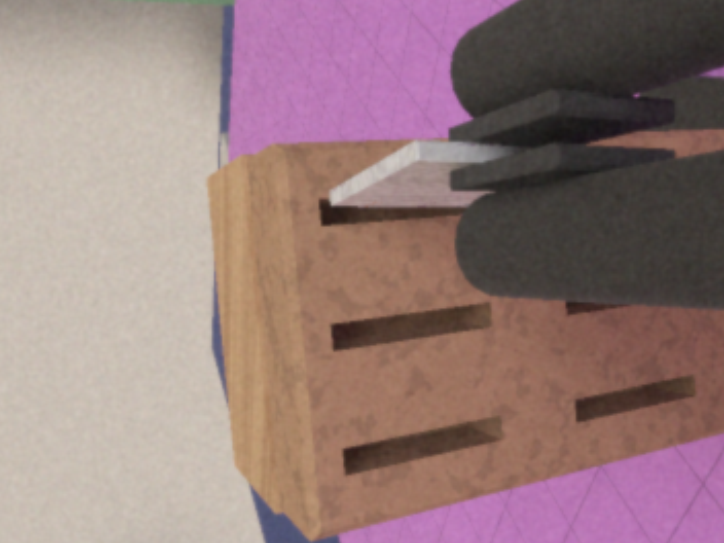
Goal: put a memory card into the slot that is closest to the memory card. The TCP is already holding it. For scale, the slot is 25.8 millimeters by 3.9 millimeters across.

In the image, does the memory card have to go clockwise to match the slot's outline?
No.

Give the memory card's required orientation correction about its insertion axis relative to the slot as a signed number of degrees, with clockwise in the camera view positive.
-4.2°

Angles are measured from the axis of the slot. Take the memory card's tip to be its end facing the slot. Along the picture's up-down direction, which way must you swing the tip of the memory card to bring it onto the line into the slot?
Upward

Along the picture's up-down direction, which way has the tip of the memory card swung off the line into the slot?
Downward

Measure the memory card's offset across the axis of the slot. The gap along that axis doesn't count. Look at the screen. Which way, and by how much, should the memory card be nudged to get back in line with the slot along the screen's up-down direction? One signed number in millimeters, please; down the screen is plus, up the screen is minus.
+0.8 mm

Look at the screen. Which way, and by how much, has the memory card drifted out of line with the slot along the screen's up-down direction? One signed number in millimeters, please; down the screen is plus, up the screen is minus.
-0.8 mm
